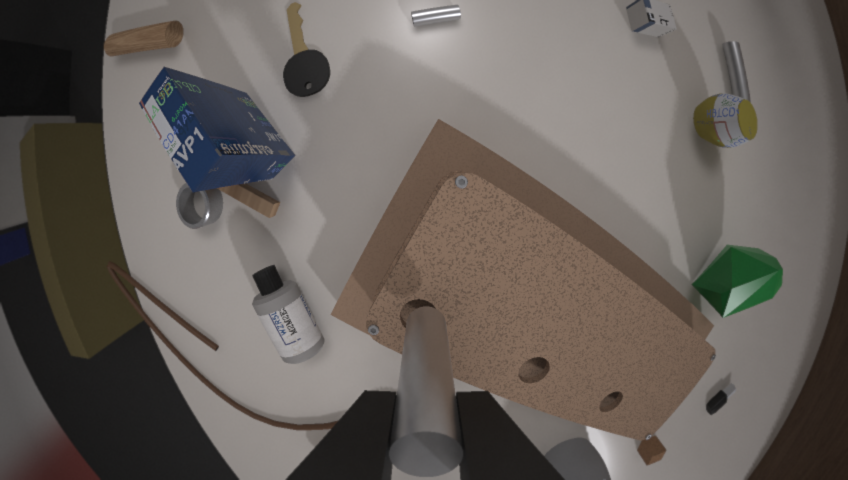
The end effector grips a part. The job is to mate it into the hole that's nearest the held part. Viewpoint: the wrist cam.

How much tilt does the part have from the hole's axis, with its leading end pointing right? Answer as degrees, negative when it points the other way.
1
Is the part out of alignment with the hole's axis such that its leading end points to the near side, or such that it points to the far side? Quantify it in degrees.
far side, 4°
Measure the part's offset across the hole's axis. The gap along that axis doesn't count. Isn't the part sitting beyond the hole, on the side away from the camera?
No
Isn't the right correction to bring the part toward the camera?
No
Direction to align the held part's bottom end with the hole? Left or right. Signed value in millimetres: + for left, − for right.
3.0
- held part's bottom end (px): (426, 324)
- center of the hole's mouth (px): (418, 316)
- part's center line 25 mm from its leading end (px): (426, 357)
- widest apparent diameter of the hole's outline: 38 px
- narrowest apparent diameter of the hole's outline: 33 px
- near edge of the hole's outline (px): (418, 299)
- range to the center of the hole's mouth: 13.6 cm
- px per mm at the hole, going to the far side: 2.1
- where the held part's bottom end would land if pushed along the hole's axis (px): (426, 313)
